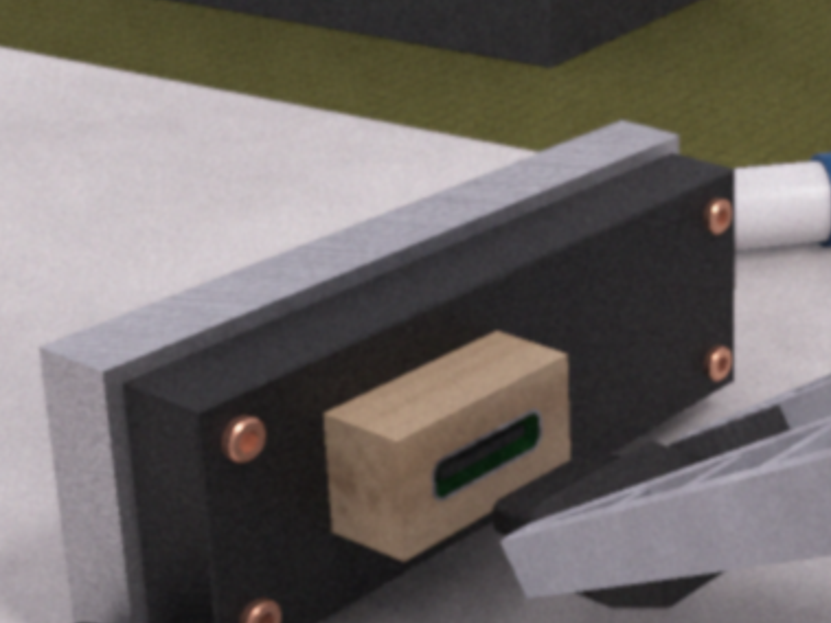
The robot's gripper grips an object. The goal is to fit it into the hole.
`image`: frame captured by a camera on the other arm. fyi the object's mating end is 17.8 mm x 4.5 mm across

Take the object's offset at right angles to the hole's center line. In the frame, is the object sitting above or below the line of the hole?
Below
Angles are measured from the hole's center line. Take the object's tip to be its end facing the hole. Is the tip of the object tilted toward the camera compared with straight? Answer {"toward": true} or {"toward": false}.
{"toward": false}
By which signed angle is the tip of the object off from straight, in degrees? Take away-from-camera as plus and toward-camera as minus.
+4°
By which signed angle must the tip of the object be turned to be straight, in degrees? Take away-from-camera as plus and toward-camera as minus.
-4°
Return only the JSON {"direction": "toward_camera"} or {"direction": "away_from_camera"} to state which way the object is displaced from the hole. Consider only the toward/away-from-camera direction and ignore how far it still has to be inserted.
{"direction": "away_from_camera"}
